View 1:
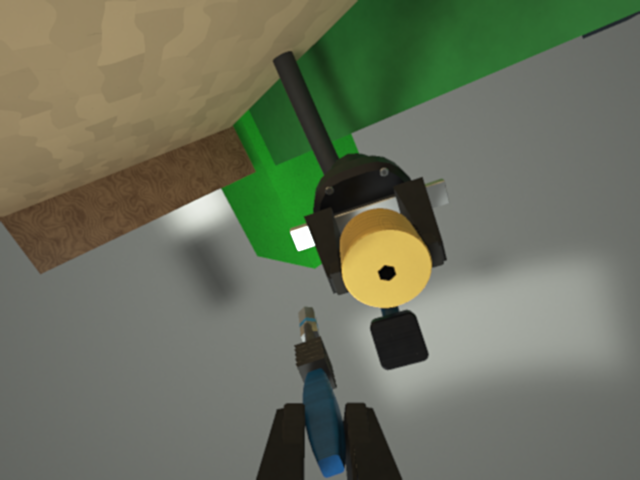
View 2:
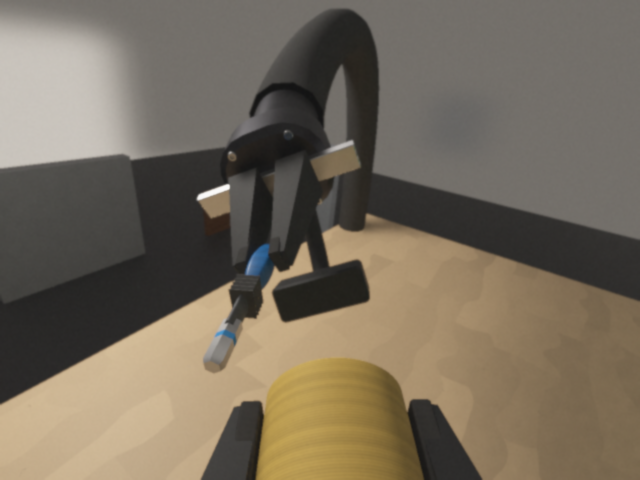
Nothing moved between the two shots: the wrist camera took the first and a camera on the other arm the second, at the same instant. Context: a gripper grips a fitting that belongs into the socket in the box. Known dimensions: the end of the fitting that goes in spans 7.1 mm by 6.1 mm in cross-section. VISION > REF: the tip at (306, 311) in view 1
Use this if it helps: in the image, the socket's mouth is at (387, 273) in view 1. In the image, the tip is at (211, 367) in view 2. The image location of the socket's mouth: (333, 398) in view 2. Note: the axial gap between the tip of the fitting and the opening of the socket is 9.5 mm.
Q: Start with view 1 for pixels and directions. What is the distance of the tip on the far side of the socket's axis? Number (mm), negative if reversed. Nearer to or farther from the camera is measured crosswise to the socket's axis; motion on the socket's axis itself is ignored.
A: 8
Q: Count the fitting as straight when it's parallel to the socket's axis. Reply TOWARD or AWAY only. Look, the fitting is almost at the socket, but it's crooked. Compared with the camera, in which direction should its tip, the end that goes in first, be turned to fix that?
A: TOWARD
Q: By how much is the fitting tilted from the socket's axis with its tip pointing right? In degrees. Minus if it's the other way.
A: -8.3
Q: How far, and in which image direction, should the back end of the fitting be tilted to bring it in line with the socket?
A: 8.3° to the left
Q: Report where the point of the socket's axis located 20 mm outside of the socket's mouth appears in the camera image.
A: (396, 300)
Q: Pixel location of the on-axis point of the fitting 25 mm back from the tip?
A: (313, 352)
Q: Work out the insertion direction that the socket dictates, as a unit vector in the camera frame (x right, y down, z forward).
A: [0.02, -0.38, 0.92]
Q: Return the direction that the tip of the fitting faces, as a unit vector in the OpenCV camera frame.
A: [-0.12, -0.33, 0.94]
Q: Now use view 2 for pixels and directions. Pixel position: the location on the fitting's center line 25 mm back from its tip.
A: (241, 308)
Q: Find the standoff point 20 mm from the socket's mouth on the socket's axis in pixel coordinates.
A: (330, 340)
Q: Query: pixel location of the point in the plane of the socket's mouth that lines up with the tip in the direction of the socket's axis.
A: (202, 397)
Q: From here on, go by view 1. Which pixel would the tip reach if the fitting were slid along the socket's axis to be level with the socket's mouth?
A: (307, 298)
